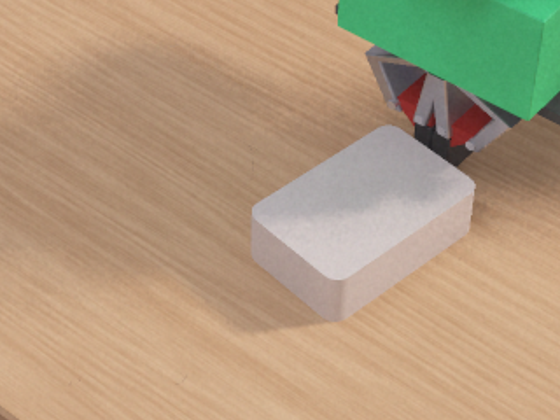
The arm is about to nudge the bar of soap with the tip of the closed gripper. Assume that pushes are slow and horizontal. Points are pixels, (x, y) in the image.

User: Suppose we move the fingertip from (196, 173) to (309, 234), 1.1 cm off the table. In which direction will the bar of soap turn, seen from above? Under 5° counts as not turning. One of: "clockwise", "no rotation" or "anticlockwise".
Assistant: anticlockwise
